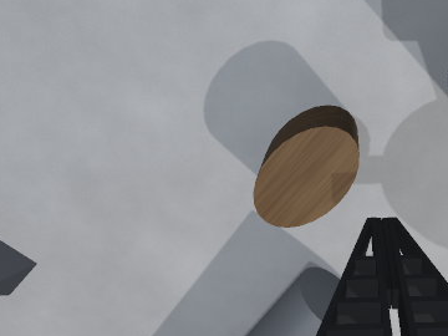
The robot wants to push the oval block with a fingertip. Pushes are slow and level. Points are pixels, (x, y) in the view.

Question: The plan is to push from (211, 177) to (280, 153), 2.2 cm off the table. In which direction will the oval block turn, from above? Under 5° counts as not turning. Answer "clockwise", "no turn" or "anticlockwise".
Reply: clockwise
